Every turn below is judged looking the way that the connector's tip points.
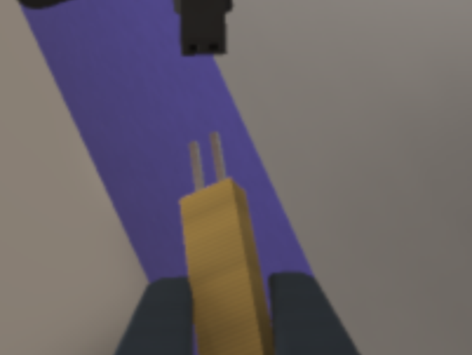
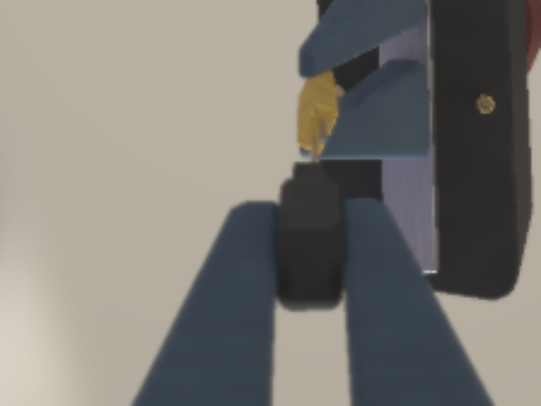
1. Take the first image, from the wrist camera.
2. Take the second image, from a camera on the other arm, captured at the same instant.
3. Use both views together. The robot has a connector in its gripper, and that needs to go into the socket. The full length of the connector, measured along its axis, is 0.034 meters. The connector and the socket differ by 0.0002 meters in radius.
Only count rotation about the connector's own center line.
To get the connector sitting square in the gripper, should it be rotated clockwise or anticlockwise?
Clockwise
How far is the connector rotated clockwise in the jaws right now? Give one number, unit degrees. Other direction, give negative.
-26
